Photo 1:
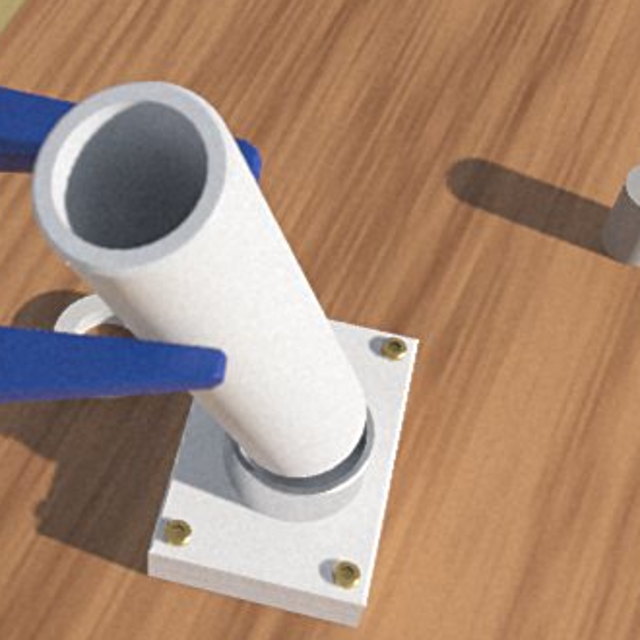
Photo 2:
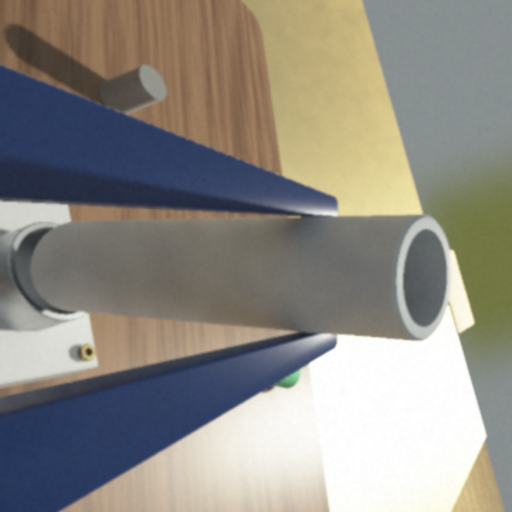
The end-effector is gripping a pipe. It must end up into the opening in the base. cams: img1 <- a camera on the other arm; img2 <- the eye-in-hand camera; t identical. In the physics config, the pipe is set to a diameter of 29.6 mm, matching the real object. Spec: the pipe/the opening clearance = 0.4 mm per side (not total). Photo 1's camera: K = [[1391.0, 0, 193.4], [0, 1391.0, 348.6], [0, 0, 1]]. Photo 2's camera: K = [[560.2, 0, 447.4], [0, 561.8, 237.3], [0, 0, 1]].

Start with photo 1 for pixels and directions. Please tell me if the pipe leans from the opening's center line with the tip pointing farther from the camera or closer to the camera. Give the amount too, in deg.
17° farther

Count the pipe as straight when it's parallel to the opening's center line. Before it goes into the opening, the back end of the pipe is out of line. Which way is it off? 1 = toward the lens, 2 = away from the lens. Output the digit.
1

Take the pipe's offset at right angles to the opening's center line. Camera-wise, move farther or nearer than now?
Farther
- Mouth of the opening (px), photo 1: (301, 428)
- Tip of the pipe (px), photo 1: (299, 412)
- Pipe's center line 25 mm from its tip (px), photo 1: (277, 381)
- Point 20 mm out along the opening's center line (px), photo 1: (309, 383)
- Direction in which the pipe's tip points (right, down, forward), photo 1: [0.25, 0.30, 0.92]
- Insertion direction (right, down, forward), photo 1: [-0.03, 0.53, 0.85]
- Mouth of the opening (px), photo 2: (59, 270)
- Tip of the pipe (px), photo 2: (79, 266)
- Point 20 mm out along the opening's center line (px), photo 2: (109, 253)
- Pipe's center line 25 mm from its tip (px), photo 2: (130, 267)
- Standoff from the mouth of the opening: 9 mm
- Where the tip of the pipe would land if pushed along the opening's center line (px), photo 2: (57, 273)
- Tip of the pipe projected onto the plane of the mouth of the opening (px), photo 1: (295, 431)

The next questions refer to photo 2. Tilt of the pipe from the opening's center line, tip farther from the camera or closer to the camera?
Farther

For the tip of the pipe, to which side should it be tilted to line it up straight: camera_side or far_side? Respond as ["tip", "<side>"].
["tip", "camera_side"]

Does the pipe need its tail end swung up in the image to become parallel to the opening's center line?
Yes

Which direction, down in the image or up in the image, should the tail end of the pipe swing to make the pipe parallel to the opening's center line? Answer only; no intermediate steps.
Up
